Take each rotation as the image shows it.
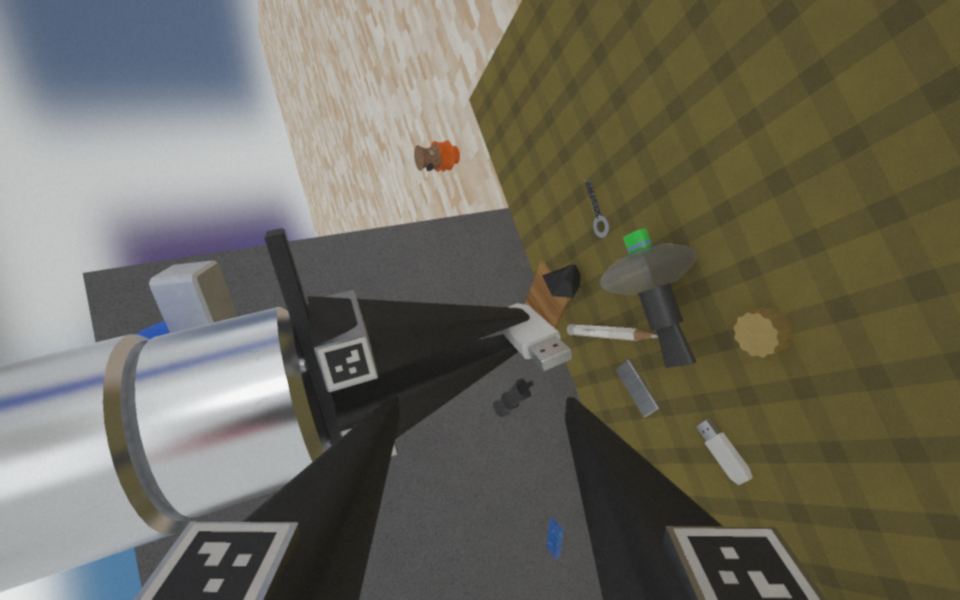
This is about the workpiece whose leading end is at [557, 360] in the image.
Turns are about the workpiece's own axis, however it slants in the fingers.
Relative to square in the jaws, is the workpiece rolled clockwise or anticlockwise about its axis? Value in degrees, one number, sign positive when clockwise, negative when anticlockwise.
-7
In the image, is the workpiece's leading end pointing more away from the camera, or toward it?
toward
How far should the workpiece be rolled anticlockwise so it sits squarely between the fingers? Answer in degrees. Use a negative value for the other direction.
-7
